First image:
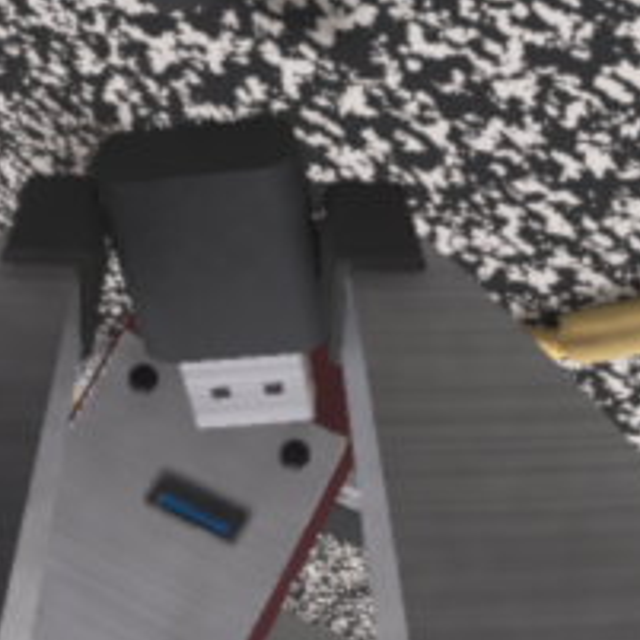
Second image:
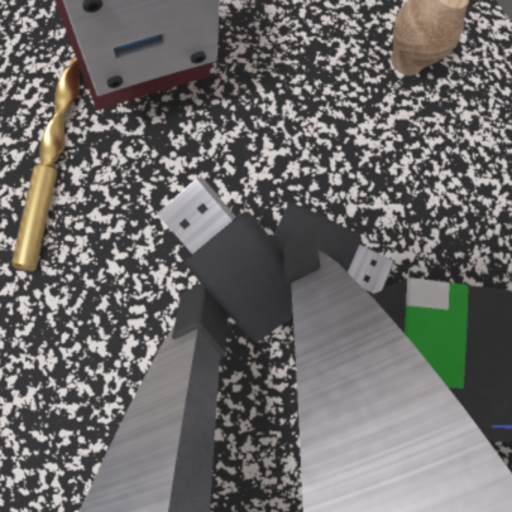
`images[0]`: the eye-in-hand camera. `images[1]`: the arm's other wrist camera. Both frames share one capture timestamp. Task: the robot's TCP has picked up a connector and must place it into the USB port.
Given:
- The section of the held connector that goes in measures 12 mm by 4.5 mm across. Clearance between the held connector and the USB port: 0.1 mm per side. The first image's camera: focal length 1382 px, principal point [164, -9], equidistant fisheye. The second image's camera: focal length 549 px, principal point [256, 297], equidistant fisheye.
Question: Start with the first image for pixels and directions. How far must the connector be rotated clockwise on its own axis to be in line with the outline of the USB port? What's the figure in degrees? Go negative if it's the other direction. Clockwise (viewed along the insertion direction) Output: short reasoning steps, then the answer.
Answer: Across its tip, its midline runs from [198, 412] to [314, 403]
Matched to the USB port, that would run from [205, 392] to [308, 423]
So it's rolled about 25° anticlockwise
Final answer: 25

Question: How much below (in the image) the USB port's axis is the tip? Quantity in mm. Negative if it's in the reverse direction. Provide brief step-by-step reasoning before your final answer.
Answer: Tip at [256, 408], USB port at [198, 506]
Gap along the axis ≈ 38.5 mm
Pushed straight in, it lands at [221, 494]
Its miss has a component of 12.2 px toward the top of the picture
Scale that way ≈ 7.44 px/mm
Offset = 12.2 / 7.44 = 1.6 mm
Final answer: -1.6

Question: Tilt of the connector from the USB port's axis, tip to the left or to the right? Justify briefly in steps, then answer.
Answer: Tip at [256, 408]
30 mm back along its center line: [205, 199]
If it were straight, that would be at [297, 302]
The difference has a component of 84.4 px to the left
At about 11.59 px/mm, that's 84.4 / 11.59 = 7.3 mm
Its rear end leans asin(7.3 / 30) = 14° that way, so its tip points to the right
Final answer: right

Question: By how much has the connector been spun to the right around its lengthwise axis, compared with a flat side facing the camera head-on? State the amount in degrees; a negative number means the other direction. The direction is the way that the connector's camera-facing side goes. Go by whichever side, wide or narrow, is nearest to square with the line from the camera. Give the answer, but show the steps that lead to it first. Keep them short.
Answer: Across its tip, its midline runs from [198, 412] to [314, 403]
Square to the camera, that would run from [199, 421] to [313, 394]
So it's rolled about 12° to the left
Final answer: -12

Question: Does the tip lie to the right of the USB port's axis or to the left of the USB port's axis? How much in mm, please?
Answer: right, 3.0 mm

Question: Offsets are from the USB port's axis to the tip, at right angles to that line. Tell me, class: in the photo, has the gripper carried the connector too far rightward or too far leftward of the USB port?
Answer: It has carried it too far rightward.

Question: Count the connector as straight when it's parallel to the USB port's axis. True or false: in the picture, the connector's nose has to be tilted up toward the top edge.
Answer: True

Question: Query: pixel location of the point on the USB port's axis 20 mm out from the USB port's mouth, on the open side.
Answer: [211, 468]

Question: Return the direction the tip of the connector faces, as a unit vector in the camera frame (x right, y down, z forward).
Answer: [0.19, 0.81, 0.55]

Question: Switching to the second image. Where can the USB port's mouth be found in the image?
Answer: [139, 46]

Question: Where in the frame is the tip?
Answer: [179, 194]

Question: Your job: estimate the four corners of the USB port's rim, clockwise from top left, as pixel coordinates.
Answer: [113, 48], [163, 33], [164, 44], [115, 58]

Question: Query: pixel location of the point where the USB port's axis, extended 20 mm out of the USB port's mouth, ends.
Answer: [162, 114]

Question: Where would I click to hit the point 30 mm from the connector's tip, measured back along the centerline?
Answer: [267, 297]

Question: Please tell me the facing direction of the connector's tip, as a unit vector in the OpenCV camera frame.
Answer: [-0.64, -0.75, -0.17]

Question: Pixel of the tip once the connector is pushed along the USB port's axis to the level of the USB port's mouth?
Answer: [132, 54]

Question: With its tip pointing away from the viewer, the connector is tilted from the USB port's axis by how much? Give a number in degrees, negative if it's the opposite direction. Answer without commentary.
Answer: -14

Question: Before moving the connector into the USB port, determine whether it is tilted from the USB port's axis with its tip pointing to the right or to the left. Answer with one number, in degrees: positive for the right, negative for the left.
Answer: -22

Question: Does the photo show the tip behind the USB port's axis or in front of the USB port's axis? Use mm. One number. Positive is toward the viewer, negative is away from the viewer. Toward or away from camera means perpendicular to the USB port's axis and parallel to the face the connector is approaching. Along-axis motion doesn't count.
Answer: -2.7

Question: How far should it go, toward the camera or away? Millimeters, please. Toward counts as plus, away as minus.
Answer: +2.7 mm
